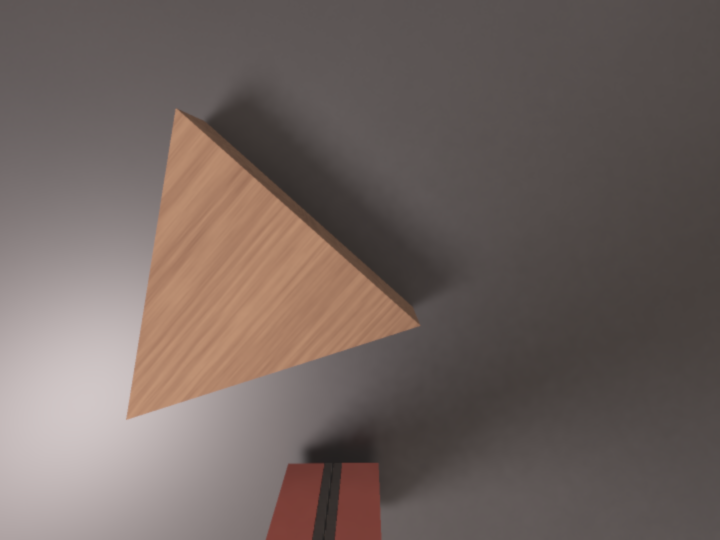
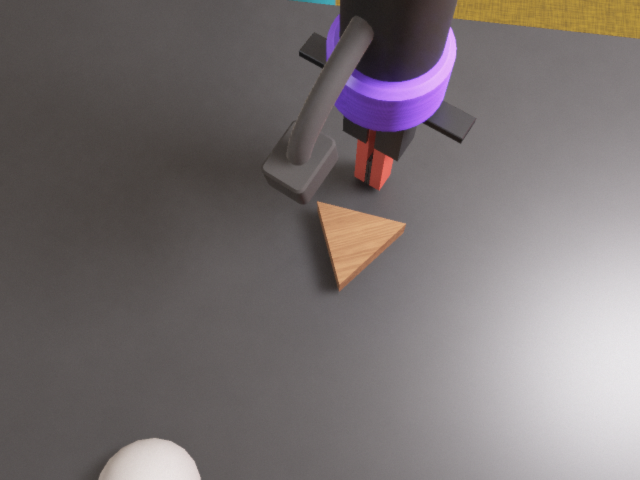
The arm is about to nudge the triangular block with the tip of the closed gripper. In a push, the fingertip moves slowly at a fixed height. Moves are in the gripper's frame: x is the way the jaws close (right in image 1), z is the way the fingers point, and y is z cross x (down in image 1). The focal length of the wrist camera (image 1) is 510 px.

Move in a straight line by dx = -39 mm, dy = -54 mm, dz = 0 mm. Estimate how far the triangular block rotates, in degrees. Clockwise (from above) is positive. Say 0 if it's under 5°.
39
